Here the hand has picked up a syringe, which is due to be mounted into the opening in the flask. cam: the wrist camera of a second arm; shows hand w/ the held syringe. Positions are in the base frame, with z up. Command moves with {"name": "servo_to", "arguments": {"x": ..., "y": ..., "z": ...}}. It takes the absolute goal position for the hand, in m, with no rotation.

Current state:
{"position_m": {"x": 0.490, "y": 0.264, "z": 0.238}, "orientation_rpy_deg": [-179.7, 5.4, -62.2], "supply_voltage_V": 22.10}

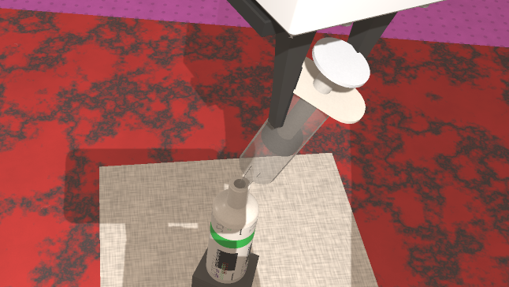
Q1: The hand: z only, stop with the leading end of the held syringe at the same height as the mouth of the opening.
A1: {"name": "servo_to", "arguments": {"x": 0.490, "y": 0.264, "z": 0.235}}
